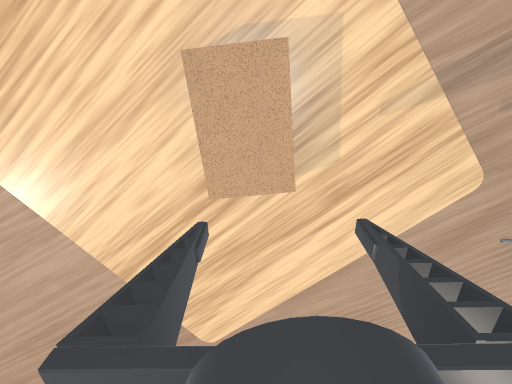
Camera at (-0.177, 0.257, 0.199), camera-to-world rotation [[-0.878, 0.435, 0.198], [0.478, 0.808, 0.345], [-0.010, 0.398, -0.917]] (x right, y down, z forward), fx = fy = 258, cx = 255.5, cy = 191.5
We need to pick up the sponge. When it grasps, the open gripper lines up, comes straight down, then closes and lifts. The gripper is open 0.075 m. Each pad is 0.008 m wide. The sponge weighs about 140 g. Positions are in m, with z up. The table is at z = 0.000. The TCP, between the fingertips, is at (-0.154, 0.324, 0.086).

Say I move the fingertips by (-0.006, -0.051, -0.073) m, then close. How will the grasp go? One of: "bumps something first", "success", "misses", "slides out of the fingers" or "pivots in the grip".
success
